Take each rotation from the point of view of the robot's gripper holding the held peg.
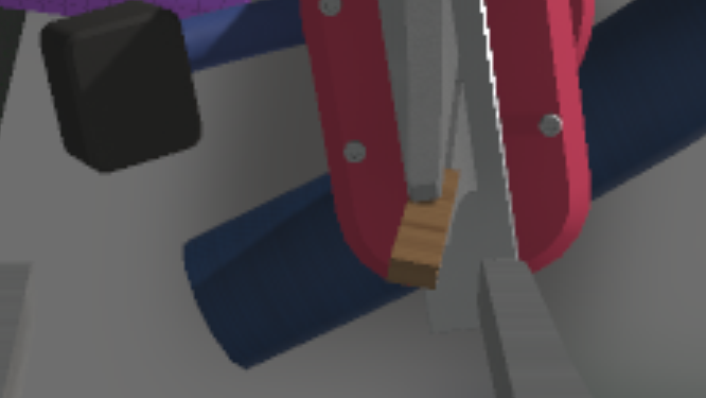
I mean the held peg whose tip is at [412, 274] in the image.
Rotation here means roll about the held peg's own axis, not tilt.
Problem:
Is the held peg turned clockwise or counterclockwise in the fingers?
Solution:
counterclockwise

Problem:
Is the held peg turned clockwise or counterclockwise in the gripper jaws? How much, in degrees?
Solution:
counterclockwise, 17 deg
